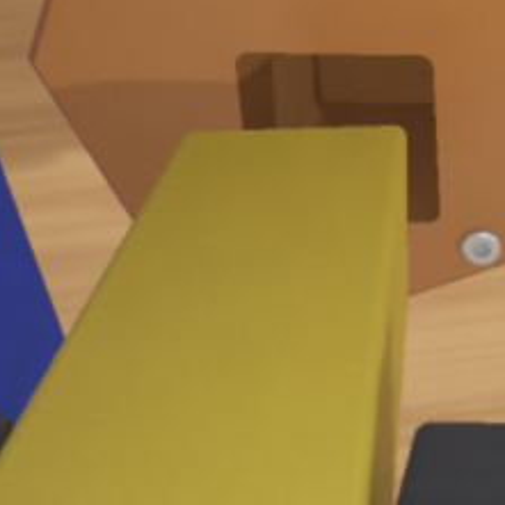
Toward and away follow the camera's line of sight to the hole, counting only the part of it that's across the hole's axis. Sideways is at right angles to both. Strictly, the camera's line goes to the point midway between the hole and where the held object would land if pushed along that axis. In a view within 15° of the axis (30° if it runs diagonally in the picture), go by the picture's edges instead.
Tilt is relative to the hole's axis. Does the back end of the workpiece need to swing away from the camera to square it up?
Yes
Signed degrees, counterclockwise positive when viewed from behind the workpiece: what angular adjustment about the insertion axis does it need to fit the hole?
+2
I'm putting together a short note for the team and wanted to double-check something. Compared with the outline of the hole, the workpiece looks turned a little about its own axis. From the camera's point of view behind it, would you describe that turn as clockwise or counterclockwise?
Clockwise
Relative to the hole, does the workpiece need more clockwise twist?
No.
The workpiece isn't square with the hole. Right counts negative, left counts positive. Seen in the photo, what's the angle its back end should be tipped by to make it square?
5°
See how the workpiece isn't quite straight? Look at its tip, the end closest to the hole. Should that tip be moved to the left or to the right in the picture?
Right
